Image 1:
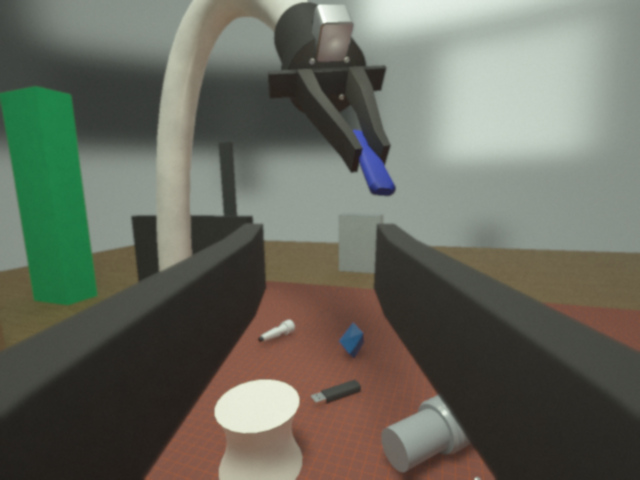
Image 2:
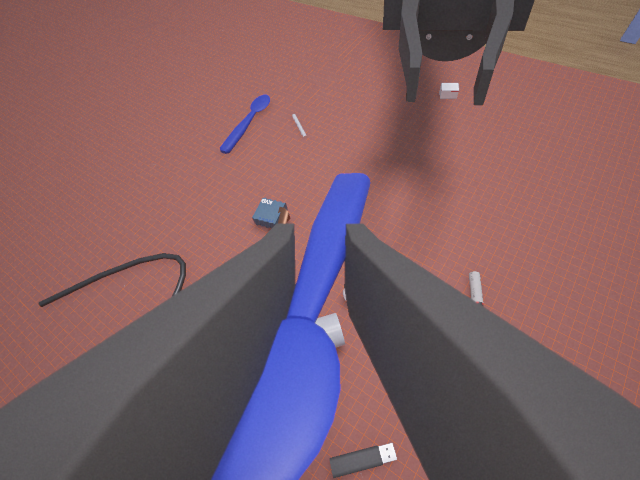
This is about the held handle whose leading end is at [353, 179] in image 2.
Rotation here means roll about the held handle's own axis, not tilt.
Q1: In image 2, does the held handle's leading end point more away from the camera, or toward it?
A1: Away
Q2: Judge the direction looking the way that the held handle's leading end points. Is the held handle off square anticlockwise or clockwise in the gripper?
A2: Anticlockwise
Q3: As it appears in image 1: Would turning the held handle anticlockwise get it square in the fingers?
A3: Yes
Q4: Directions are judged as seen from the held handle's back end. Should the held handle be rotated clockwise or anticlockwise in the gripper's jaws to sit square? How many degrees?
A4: Clockwise, 6.6°
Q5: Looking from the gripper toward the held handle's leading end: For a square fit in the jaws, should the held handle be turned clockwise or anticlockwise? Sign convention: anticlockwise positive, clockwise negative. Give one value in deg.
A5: -6.6
